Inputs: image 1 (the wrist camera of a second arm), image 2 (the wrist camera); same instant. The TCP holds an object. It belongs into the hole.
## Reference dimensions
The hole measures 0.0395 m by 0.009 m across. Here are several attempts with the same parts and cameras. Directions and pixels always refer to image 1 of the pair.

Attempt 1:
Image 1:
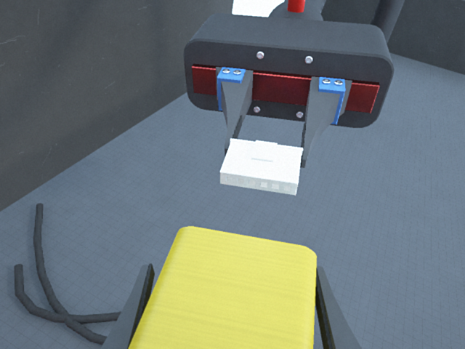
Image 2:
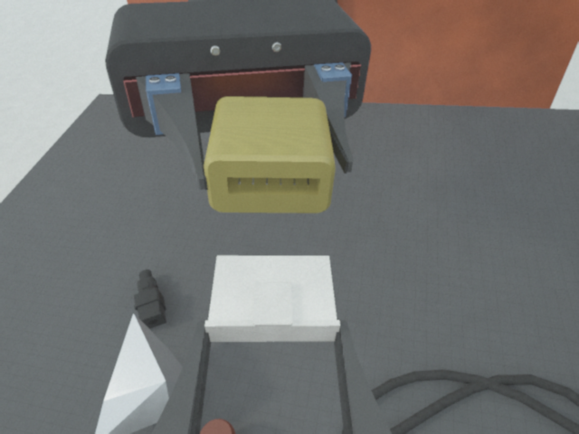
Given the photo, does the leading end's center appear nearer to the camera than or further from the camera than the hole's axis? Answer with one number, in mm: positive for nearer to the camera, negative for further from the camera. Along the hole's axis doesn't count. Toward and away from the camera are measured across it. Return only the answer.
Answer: 0.0
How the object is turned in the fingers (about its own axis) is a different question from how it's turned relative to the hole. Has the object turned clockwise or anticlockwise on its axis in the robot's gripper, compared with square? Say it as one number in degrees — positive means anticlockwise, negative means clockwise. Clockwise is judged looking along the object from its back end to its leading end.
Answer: 0
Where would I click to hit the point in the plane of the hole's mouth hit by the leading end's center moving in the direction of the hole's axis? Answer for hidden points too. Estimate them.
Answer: (241, 254)
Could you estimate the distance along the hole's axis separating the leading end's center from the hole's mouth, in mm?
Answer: 43.3 mm

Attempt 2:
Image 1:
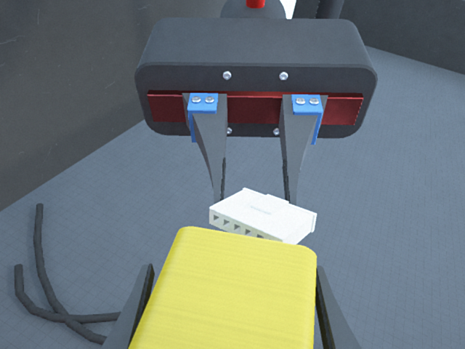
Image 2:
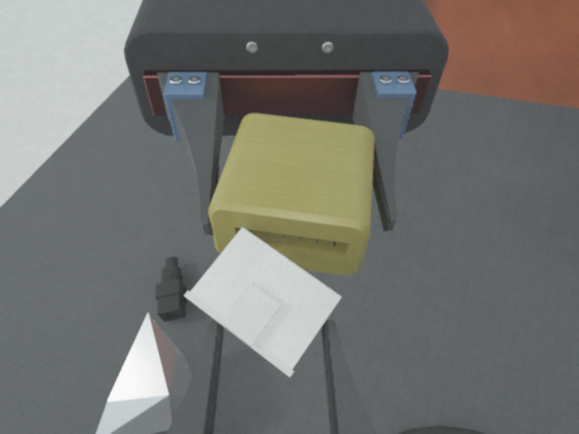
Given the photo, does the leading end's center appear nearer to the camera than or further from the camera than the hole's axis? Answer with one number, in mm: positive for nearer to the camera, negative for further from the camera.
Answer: 2.4
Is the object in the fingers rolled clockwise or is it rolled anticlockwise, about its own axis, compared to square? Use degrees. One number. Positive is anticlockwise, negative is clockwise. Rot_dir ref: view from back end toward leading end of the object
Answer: 3
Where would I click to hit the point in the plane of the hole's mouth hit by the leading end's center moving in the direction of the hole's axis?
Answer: (237, 250)
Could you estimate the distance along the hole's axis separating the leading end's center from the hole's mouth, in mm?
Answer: 10.3 mm

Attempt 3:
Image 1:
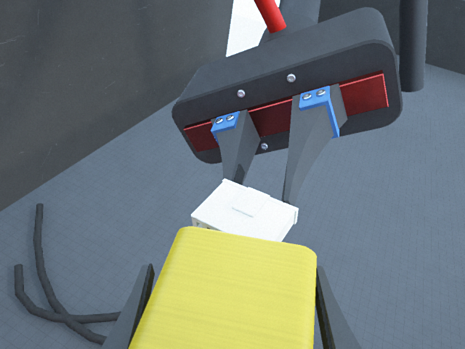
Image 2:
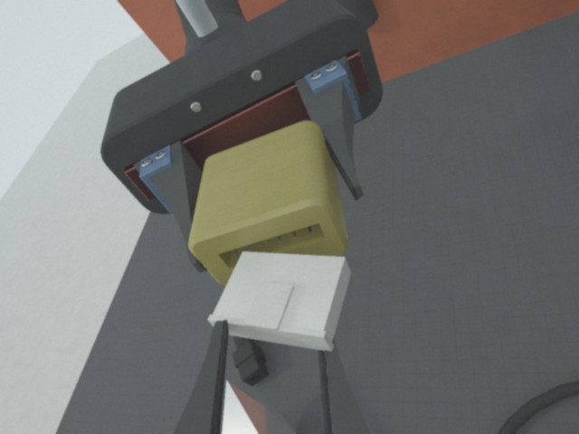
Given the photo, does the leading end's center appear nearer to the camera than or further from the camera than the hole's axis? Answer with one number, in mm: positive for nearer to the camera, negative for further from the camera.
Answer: -3.1
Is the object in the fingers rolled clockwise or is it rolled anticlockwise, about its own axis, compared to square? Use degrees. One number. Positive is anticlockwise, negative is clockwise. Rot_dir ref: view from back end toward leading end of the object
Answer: 23
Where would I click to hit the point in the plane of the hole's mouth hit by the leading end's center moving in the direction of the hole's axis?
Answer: (222, 254)
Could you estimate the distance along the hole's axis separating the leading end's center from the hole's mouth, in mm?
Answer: 7.9 mm

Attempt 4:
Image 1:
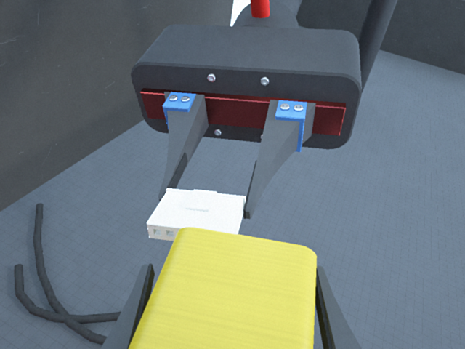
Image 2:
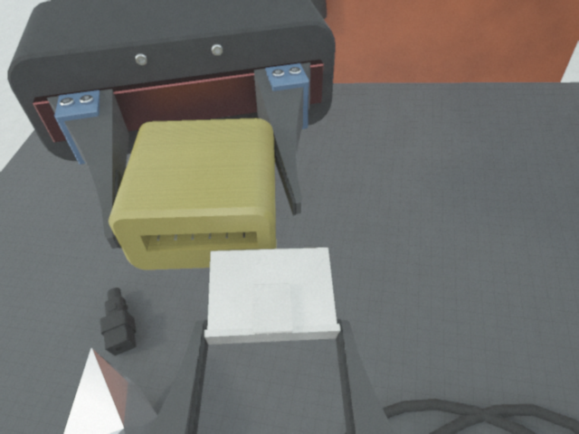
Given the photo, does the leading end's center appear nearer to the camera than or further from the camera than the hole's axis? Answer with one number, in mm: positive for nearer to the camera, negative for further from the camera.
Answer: -6.5
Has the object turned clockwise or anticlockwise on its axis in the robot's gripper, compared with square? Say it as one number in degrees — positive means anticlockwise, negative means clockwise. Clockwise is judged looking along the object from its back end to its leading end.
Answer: 0
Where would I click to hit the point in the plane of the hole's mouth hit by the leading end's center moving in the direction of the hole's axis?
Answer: (185, 246)
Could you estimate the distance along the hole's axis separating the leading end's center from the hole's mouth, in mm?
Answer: 5.5 mm
